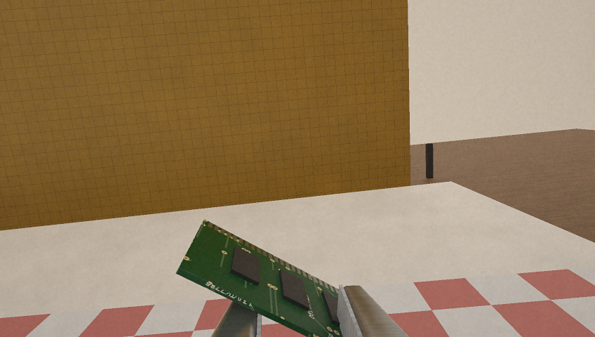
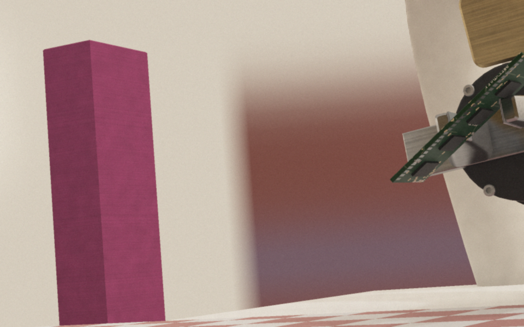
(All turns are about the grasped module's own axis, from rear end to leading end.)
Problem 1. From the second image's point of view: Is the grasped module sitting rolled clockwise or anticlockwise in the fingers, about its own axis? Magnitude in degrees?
29° anticlockwise
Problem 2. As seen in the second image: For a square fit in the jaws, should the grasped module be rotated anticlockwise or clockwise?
Clockwise
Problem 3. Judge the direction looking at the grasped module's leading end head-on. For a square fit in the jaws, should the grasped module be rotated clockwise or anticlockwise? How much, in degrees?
29° clockwise
